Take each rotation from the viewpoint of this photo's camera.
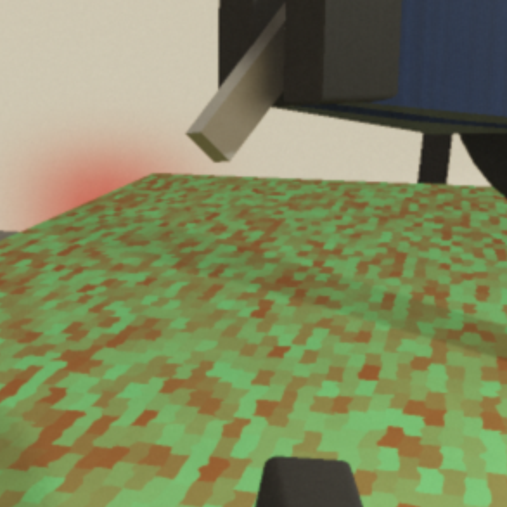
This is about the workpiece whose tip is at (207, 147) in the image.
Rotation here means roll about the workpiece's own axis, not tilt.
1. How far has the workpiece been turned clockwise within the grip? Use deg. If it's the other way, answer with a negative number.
-11
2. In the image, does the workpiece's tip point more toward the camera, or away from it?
Toward
